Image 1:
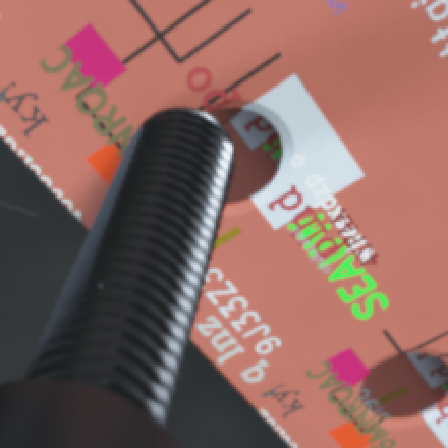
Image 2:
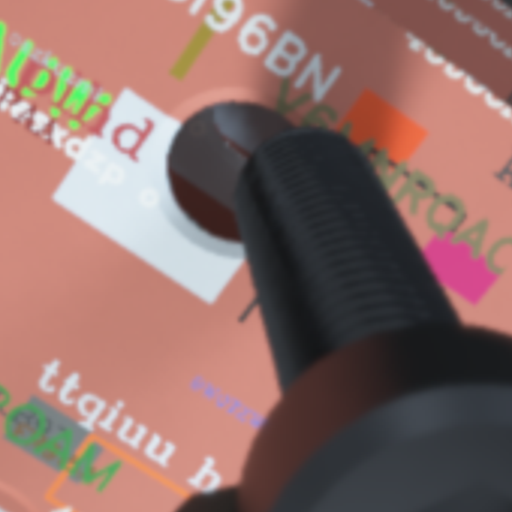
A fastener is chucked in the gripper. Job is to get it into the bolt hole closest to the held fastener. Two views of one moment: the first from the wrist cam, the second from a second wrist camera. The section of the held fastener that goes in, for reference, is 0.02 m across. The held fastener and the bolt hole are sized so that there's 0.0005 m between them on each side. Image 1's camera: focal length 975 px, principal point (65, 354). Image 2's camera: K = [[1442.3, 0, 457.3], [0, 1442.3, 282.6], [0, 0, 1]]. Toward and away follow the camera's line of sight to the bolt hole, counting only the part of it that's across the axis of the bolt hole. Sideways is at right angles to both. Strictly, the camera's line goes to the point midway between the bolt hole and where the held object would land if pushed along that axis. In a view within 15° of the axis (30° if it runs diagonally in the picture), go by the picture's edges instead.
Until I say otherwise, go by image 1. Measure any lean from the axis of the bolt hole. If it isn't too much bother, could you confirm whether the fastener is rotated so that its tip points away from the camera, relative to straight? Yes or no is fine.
Yes

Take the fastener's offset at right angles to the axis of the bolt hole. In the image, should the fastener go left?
No

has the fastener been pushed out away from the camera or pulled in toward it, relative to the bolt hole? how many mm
pulled in toward the camera, 6 mm

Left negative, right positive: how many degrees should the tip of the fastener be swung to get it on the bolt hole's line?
-13.7°

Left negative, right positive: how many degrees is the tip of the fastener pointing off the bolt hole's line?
13.7°
